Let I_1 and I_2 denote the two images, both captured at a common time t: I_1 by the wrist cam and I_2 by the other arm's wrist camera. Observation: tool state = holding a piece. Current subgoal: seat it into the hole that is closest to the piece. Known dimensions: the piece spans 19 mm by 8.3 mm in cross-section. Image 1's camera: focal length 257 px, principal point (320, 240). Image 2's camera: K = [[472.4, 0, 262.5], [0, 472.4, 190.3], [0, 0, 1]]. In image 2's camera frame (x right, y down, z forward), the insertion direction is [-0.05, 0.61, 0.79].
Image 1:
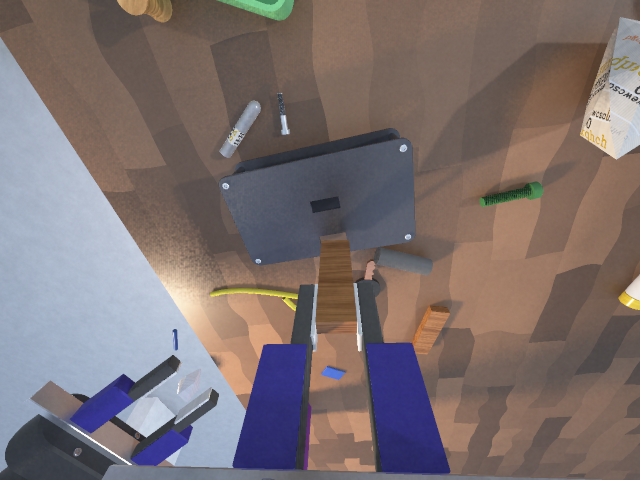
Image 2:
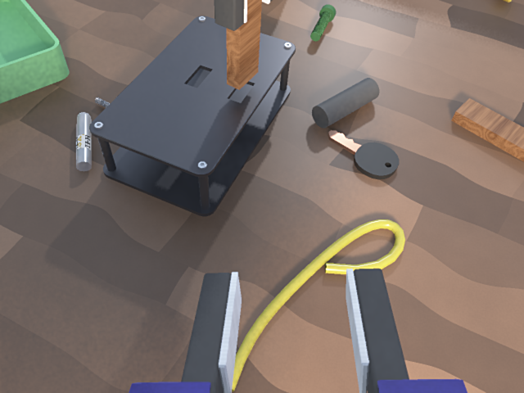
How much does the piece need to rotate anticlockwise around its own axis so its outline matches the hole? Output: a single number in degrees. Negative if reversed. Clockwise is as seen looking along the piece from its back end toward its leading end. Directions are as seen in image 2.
8

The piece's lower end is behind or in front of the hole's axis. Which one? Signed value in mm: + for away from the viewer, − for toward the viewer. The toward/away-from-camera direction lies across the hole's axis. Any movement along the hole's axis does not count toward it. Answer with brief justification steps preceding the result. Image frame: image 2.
Image 2: leading end at (242, 78), hole at (241, 90)
Image 1: leading end at (335, 245), hole at (333, 239)
Let g be the gap along the axis, d the offset away from image 2's camera, and s the offset to the right in image 2
s ≈ 0.7 mm
In image 2 it looks 6.9 mm out along the axis: 0.76 g + 0.65 d = 6.9
In image 1 it looks 4.0 mm out along the axis: 0.53 g - 0.5 d + 0.69 s = 4.0
Solving: g = 7.9 mm, d = 1.4 mm
Answer: 1.4

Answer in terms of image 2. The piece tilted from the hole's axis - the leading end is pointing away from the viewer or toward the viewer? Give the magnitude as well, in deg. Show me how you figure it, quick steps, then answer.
If it were straight, the piece would be seen about 51° from end-on
It's seen about 51° from end-on
Its back end leans 51 - 51 = 0°
Answer: 0°

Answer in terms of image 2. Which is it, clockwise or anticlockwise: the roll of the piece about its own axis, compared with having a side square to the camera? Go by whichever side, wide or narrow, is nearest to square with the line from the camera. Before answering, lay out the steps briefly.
Across its leading end, its midline runs from (236, 75) to (248, 80)
Square to the camera, that would run from (235, 77) to (250, 78)
So it's rolled about 33° clockwise
Answer: clockwise
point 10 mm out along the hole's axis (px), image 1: (333, 247)
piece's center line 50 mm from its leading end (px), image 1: (336, 297)
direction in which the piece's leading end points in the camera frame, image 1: [0.04, -0.53, 0.84]
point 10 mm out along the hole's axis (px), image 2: (241, 76)
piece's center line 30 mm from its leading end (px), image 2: (243, 31)
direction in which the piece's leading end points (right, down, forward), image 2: [-0.05, 0.61, 0.79]
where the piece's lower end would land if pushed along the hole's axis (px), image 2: (242, 89)
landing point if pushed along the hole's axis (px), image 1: (335, 239)
